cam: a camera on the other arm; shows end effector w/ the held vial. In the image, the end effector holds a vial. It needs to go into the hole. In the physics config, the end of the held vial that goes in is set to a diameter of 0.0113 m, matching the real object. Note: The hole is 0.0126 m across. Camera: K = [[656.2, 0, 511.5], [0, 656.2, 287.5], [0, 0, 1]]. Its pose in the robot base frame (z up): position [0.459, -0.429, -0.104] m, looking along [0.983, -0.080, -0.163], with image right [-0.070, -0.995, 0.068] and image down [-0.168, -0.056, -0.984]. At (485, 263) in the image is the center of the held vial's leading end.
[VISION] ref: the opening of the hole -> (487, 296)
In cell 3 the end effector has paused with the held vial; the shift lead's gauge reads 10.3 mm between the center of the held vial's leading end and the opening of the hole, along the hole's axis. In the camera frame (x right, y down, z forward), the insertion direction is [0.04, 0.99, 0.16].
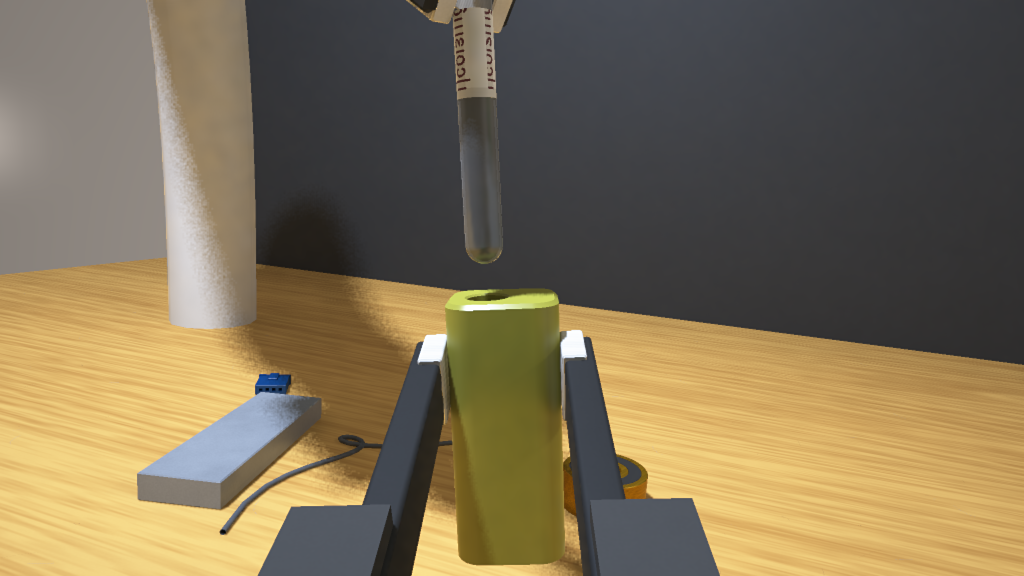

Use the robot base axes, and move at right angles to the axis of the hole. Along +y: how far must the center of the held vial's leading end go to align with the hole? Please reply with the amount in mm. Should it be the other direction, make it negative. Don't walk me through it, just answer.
-0.2

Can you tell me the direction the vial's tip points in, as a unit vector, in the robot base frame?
[-0.02, -0.11, -0.99]

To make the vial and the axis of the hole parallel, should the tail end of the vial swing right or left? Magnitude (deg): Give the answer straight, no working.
0 degrees

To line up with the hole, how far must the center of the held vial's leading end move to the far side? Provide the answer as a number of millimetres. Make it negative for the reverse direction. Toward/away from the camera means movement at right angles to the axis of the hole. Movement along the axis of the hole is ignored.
0.1

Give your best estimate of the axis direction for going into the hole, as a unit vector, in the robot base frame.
[-0.01, -0.10, -0.99]

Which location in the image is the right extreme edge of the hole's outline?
(507, 295)

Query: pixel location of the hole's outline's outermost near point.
(487, 300)

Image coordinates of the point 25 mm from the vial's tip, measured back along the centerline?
(480, 179)

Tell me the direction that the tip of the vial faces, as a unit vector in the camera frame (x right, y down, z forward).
[0.04, 0.99, 0.15]

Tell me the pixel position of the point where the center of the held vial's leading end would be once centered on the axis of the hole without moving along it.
(485, 263)

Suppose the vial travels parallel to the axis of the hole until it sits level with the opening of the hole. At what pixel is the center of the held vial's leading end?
(486, 297)

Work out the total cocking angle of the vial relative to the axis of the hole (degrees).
1
